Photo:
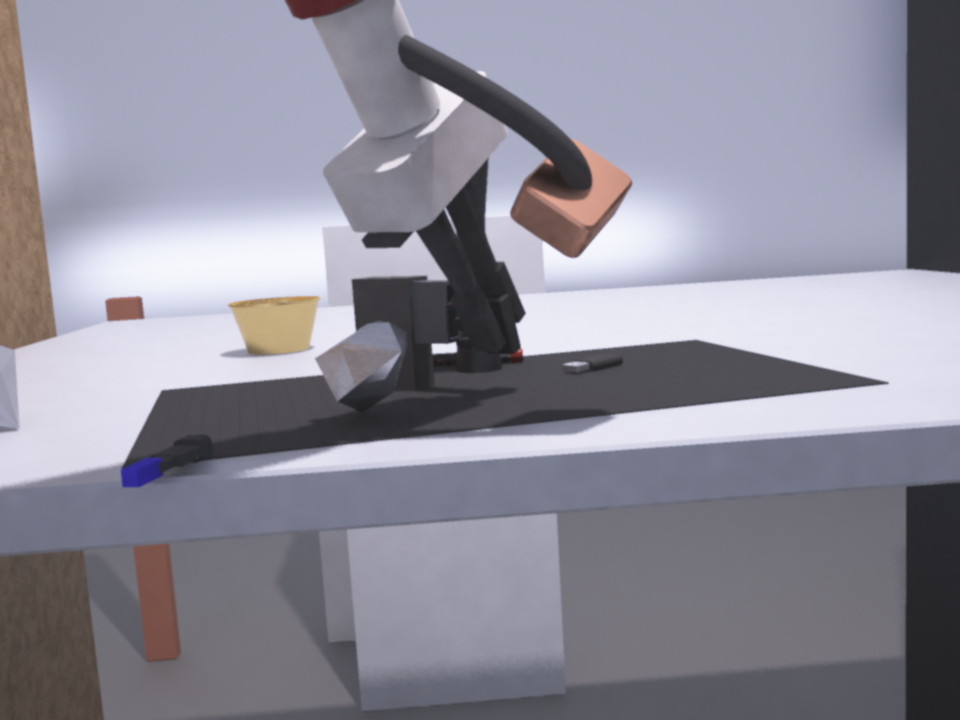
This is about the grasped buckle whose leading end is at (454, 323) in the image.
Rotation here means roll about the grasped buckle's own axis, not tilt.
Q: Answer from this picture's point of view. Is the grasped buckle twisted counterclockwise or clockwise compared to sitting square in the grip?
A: clockwise
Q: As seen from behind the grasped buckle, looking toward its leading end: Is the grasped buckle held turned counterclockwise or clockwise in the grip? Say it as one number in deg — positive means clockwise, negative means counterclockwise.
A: 16
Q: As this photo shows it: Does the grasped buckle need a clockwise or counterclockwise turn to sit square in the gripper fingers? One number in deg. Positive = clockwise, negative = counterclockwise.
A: -16
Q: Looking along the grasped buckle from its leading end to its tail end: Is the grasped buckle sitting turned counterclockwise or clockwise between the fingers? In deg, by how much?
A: counterclockwise, 16 degrees
